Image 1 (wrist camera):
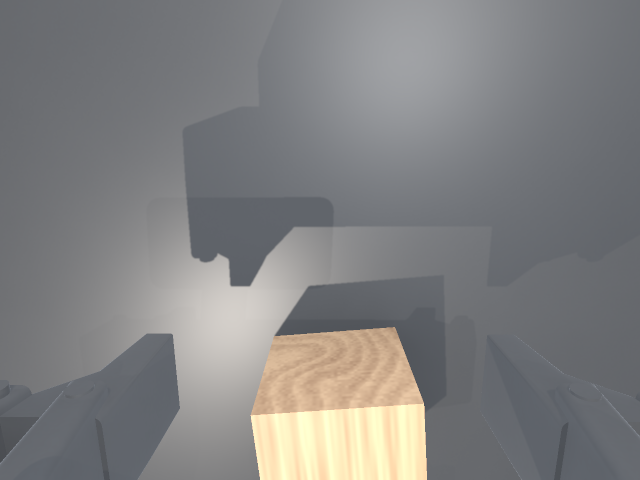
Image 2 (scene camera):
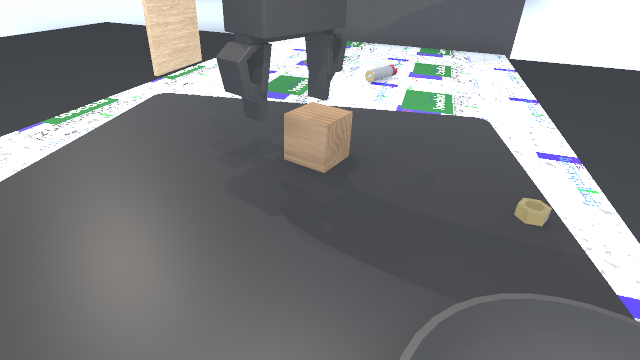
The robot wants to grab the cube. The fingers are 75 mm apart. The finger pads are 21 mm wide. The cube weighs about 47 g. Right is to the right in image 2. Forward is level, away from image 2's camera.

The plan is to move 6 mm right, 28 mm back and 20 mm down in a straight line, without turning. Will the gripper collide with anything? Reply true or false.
true
